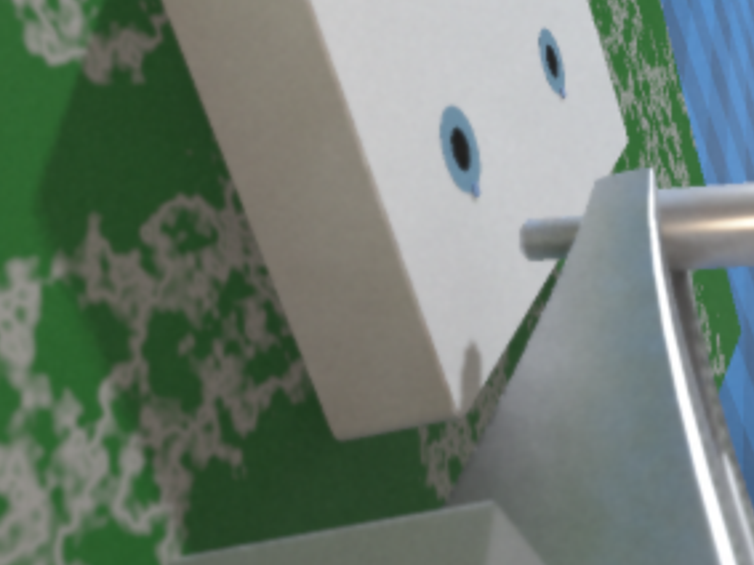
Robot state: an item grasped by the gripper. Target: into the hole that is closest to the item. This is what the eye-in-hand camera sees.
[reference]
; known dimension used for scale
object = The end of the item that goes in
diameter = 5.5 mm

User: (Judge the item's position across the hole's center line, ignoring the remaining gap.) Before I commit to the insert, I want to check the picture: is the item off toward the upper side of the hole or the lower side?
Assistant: It's off toward the lower side in the picture.

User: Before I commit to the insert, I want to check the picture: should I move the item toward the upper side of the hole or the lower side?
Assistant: Move it toward the upper side in the picture.

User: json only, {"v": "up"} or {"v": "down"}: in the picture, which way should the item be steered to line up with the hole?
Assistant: {"v": "up"}

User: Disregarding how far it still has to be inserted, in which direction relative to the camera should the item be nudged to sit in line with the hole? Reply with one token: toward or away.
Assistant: away

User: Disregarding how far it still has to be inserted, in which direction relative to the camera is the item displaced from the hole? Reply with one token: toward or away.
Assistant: toward

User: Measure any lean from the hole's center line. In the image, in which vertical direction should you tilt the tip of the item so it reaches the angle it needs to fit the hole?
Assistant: Down

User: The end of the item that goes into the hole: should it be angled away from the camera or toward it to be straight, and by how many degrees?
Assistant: Away from the camera, 3°

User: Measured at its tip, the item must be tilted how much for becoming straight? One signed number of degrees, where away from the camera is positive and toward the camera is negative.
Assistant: +3°
